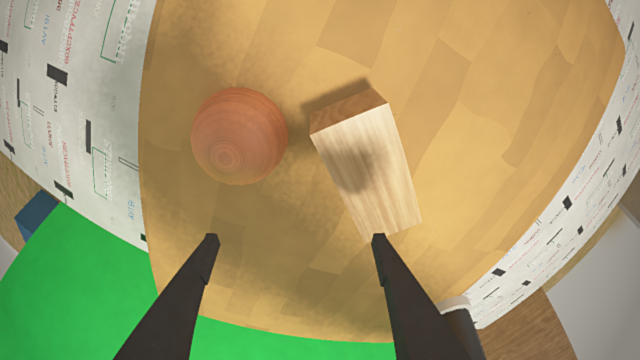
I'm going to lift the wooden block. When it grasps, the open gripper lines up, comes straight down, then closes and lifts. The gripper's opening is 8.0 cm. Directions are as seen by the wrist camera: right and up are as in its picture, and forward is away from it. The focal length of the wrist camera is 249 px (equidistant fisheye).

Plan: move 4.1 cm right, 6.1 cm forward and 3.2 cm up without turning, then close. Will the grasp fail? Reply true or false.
false

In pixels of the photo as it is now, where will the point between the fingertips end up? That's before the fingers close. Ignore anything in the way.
(357, 178)
